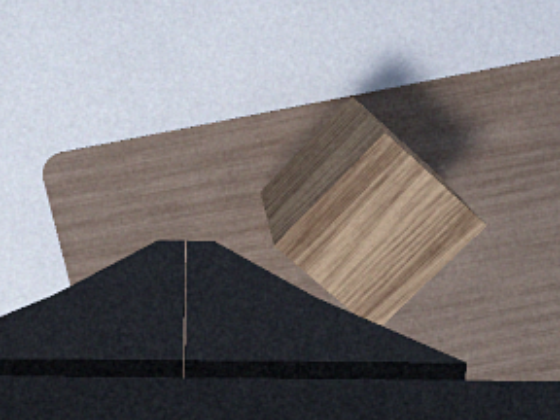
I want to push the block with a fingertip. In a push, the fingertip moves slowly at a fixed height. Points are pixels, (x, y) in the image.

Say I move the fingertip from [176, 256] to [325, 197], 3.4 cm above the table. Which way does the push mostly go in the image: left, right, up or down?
right

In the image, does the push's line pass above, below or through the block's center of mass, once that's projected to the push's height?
Above it

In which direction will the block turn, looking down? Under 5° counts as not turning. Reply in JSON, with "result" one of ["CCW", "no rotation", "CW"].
{"result": "CW"}
